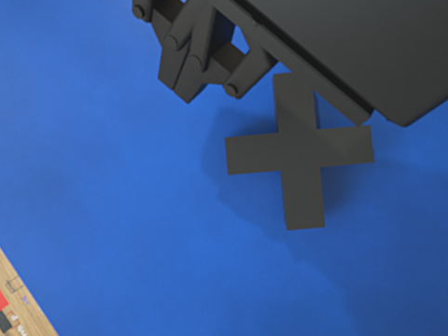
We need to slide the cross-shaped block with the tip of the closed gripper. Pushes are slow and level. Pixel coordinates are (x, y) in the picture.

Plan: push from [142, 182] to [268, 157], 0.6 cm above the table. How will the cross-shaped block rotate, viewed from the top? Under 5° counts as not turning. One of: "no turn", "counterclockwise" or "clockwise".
no turn
